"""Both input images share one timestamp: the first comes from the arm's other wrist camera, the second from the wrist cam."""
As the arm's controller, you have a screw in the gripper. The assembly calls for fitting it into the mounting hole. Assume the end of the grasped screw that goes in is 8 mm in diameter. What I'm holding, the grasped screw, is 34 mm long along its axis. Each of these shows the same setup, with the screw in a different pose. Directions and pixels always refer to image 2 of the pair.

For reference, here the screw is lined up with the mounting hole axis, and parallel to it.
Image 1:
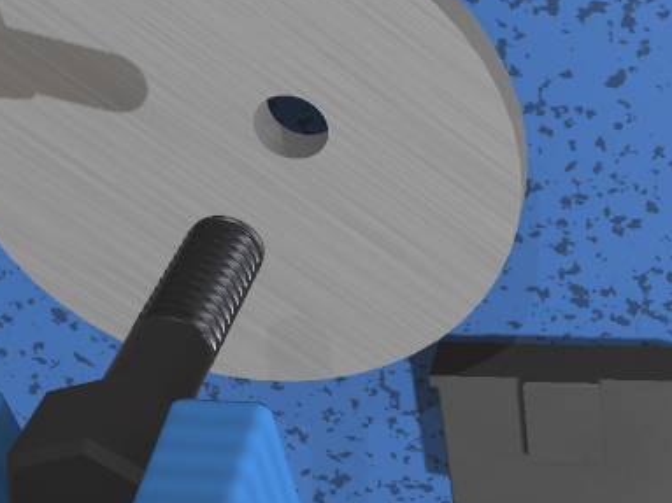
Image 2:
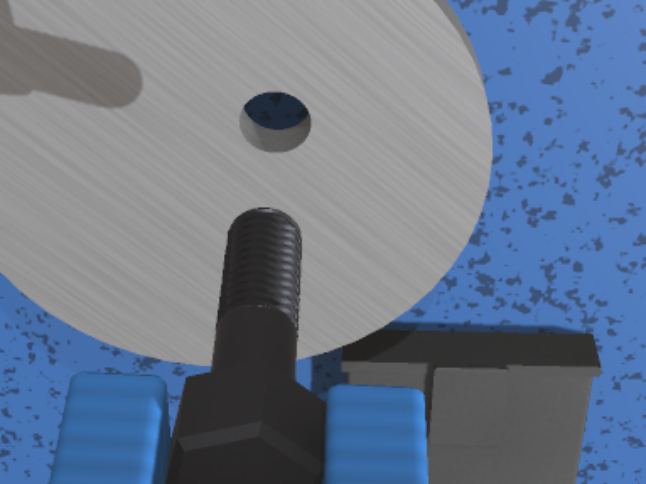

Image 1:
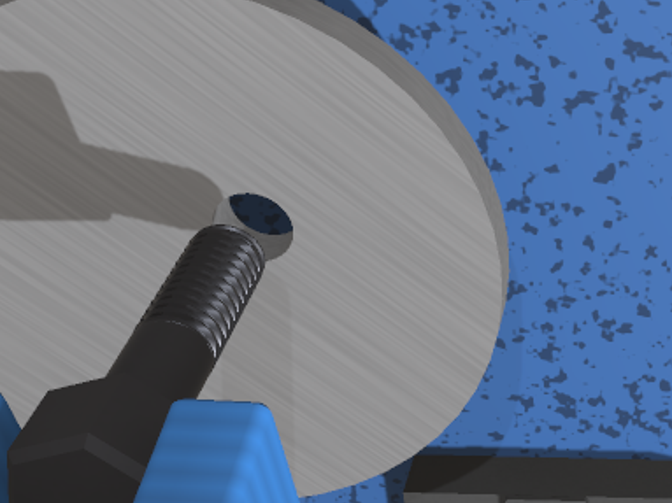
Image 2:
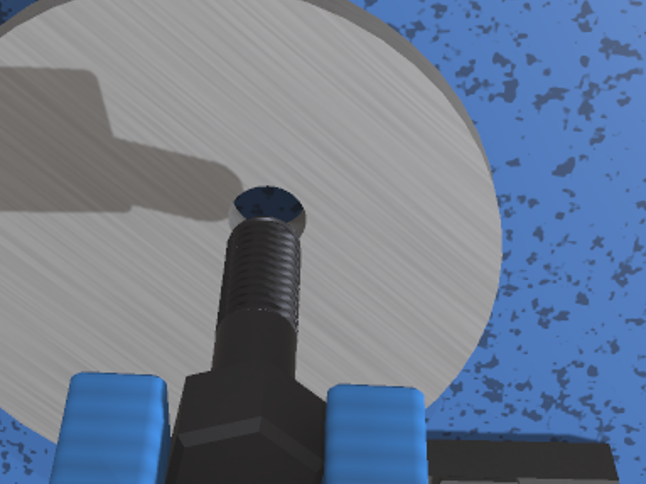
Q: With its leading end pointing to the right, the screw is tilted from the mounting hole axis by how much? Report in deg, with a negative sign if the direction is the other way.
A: -0.1
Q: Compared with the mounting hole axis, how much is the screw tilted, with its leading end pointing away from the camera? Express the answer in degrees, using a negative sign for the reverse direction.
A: -1.0
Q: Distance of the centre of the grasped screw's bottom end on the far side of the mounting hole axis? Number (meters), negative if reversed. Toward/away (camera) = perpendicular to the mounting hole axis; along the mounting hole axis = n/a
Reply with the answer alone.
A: -0.0015

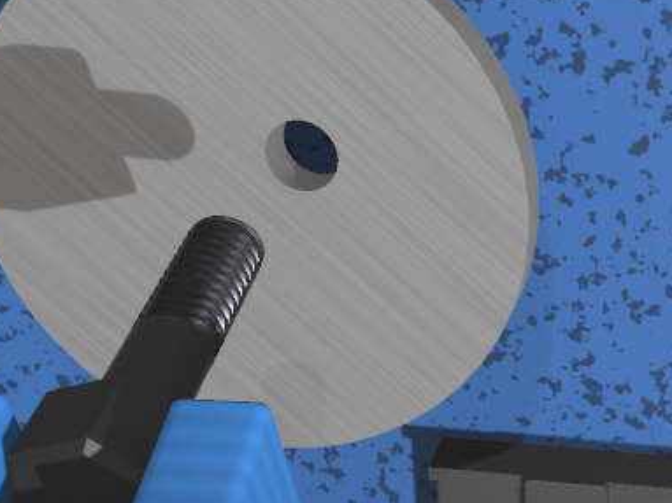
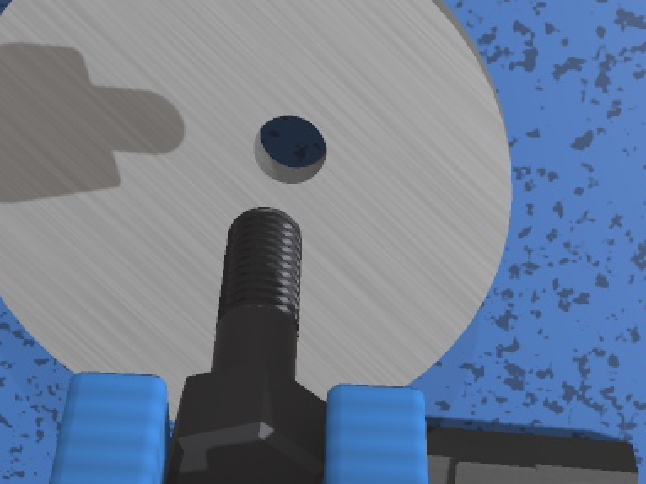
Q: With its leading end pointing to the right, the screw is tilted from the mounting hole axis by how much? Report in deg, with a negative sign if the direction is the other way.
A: -8.4
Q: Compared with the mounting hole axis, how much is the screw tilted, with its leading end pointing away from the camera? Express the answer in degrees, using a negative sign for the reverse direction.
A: -10.0
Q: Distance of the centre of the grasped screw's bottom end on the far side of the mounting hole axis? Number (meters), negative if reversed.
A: 0.0022

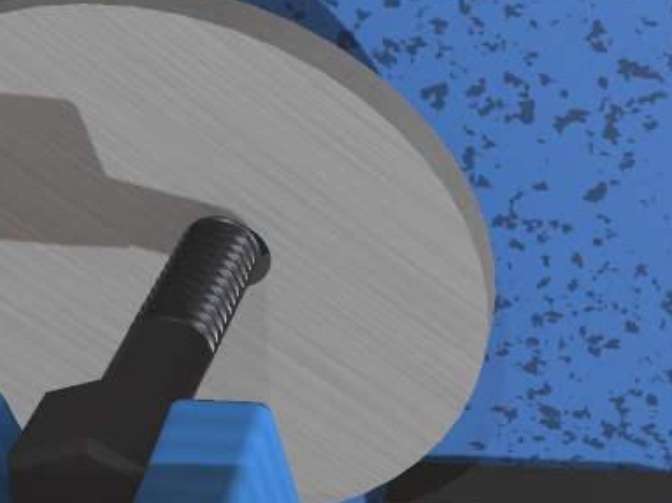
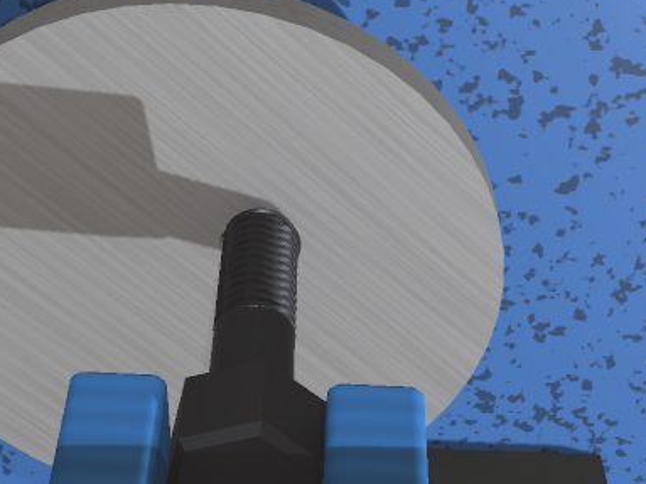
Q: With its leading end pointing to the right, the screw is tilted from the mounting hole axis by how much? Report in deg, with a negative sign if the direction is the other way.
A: -0.5
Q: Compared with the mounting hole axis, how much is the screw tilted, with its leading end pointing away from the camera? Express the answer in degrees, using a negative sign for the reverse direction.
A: 0.1
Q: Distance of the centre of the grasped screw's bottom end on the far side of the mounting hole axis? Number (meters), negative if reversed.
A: -0.0019

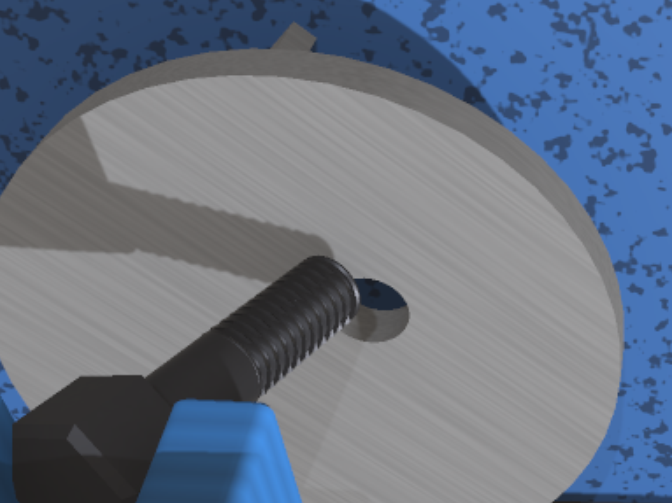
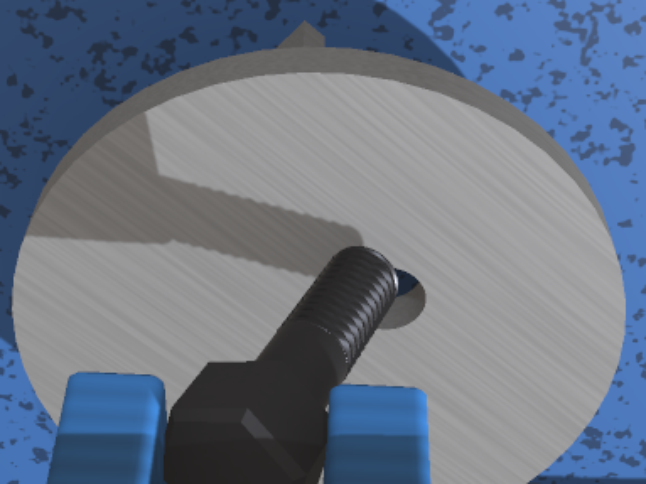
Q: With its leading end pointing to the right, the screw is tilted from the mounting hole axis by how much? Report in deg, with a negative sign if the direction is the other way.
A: 20.0
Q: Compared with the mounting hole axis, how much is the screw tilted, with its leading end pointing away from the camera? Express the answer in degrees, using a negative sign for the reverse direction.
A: 9.2
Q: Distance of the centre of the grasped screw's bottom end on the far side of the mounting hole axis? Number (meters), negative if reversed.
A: -0.0054
